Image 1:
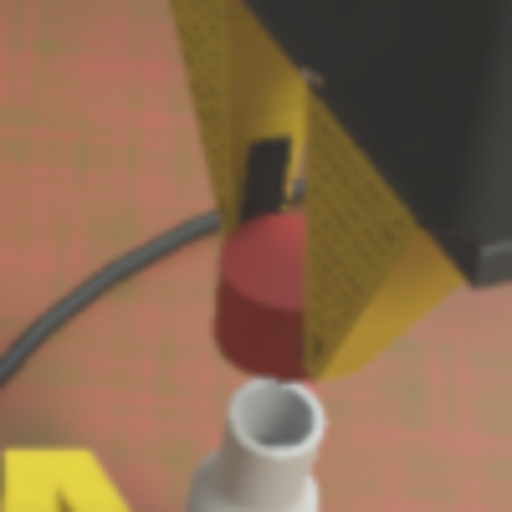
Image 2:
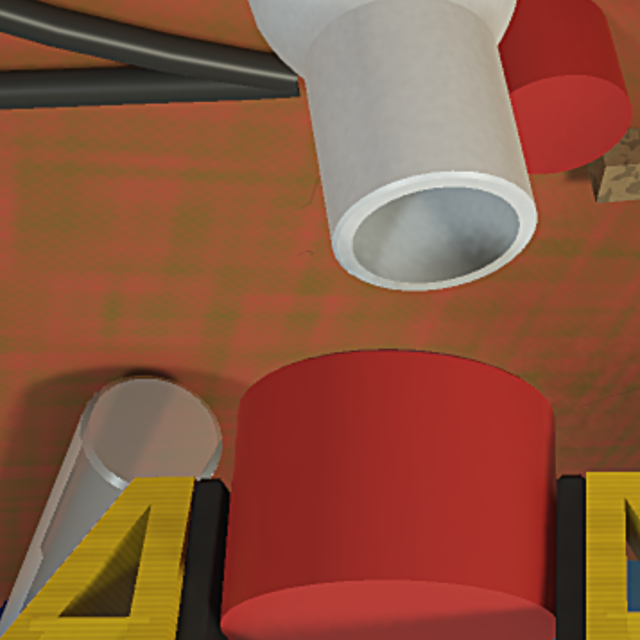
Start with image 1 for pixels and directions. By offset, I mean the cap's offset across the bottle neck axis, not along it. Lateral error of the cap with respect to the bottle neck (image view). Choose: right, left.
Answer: Left
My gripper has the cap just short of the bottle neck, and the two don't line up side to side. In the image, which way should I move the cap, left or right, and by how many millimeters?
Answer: Right, 2.2 mm
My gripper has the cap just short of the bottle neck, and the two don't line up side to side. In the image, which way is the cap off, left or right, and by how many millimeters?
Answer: Left, 2.2 mm
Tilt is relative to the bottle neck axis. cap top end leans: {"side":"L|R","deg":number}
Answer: {"side":"L","deg":6.2}
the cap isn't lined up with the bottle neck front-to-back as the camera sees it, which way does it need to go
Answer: forward, toward the camera
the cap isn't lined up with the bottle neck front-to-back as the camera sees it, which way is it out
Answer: back, away from the camera
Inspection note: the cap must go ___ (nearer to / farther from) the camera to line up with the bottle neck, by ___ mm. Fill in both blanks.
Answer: Nearer to, 4.3 mm
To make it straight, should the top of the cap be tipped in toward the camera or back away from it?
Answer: It should be tipped 8.5 degrees in toward the camera.
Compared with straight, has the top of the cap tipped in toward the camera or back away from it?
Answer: It has tipped 8.5 degrees back away from the camera.
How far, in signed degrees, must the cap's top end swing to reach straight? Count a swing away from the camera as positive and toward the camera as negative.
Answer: -8.5°
